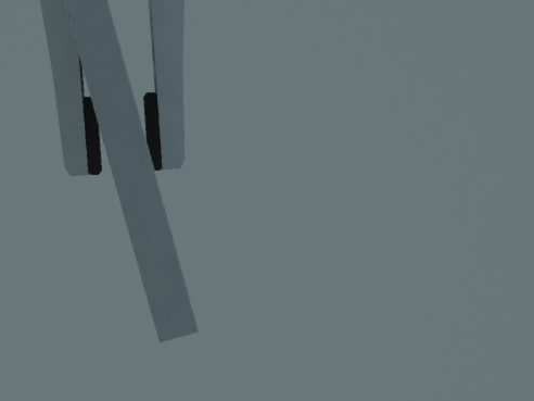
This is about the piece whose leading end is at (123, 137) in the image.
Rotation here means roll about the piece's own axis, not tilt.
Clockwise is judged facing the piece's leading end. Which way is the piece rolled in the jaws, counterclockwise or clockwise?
Counterclockwise

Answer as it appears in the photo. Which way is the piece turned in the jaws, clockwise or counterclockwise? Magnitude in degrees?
Counterclockwise, 11 deg

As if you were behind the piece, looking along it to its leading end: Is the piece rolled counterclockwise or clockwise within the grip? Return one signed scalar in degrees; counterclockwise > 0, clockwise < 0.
-11

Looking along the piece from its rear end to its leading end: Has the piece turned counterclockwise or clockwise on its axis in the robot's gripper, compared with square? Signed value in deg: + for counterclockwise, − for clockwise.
-11
